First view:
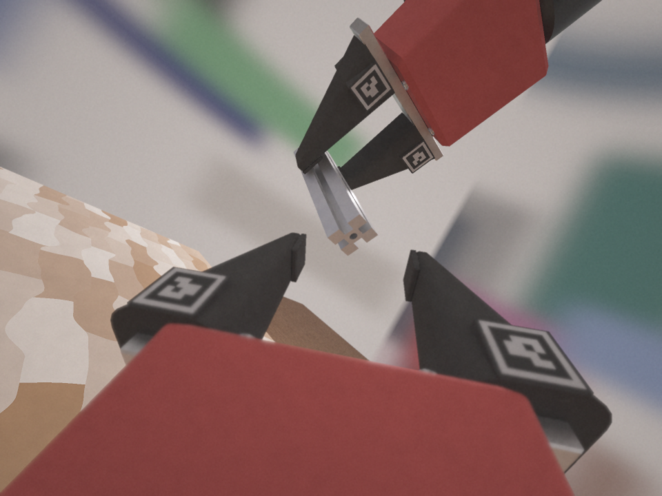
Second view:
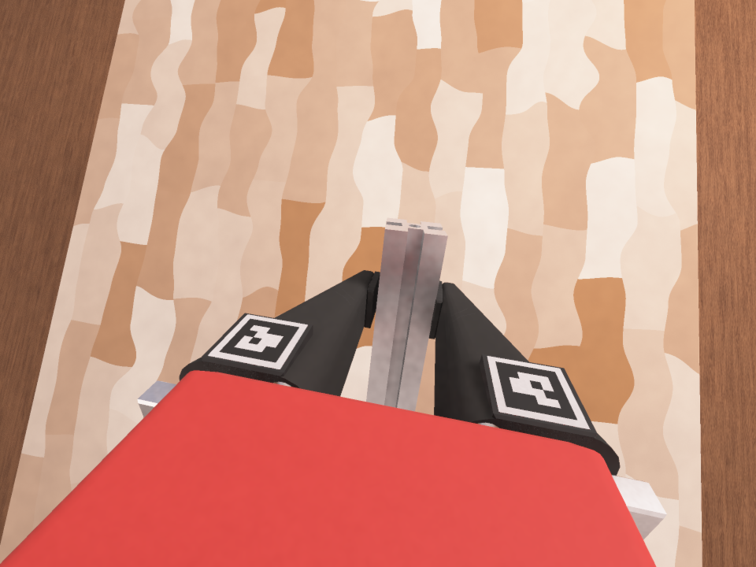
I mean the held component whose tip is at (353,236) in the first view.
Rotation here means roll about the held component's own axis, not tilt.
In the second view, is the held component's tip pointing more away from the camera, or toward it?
Away

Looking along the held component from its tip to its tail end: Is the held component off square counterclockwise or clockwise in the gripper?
Clockwise

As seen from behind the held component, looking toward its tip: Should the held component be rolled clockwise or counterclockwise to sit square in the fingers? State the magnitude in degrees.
Clockwise, 5 degrees
